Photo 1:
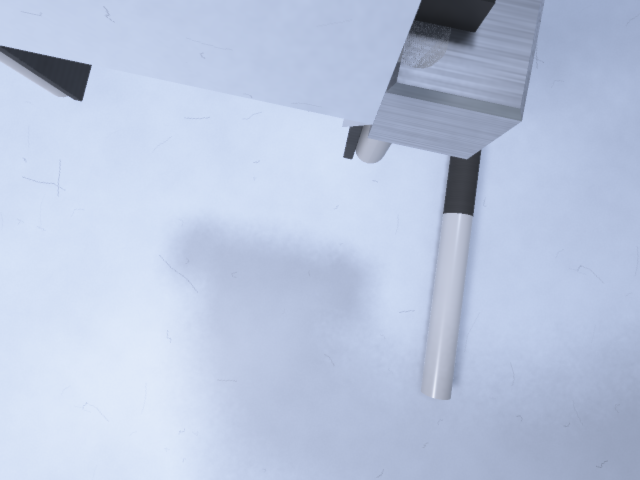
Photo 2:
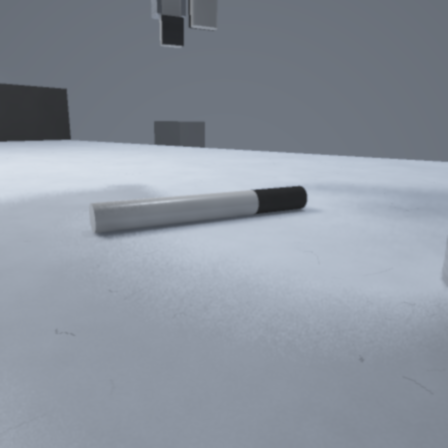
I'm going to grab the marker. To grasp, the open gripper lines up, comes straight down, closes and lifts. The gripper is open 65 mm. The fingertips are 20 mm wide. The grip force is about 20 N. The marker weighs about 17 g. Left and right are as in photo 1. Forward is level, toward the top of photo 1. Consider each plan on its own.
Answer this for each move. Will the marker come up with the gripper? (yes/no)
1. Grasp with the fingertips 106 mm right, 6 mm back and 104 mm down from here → no
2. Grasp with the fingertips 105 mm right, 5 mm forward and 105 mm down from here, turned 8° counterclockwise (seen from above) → no
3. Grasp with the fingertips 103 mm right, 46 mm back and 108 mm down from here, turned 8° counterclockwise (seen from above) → no
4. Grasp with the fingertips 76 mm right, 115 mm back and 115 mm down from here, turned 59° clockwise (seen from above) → no
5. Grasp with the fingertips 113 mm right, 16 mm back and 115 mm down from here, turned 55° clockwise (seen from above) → no
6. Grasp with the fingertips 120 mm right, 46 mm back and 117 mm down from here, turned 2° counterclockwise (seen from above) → yes
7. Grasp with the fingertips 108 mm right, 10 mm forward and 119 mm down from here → yes
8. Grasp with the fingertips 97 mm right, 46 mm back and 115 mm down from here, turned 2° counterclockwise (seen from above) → yes
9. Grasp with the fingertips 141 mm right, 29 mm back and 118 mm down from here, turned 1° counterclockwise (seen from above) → no
